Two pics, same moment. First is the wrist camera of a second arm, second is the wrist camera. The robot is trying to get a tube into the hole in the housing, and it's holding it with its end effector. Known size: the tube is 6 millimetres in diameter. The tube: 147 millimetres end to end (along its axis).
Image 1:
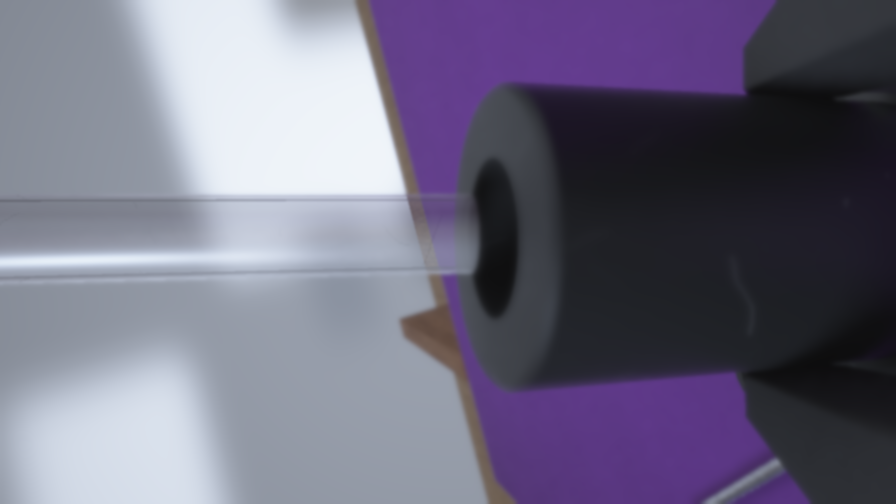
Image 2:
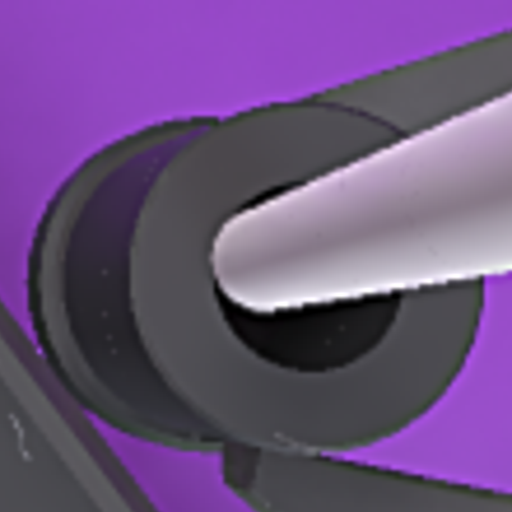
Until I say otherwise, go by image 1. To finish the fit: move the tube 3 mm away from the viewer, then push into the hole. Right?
No. That move goes the wrong way. Swing the tube's rear end 4 degrees toward the viewer, pivoting on its tip. Move the tube 3 mm toward the viewer. Then push it straight in.
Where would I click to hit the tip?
(469, 233)
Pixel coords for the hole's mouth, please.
(490, 238)
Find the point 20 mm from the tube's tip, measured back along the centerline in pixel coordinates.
(191, 237)
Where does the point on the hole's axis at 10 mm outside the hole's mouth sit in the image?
(348, 241)
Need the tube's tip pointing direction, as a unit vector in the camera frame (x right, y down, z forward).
[0.99, -0.02, 0.17]
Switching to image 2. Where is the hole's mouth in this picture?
(308, 276)
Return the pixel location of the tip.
(262, 259)
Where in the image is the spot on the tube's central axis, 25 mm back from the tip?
(333, 238)
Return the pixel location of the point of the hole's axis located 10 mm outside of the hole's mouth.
(348, 273)
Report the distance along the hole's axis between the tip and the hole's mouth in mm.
1 mm
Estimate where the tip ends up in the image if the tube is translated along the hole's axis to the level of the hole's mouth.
(260, 259)
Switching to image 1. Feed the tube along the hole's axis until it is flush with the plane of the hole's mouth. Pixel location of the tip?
(478, 233)
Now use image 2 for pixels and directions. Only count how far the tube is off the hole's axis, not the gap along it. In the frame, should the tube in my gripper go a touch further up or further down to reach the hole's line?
down
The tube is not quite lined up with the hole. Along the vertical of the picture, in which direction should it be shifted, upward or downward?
Downward
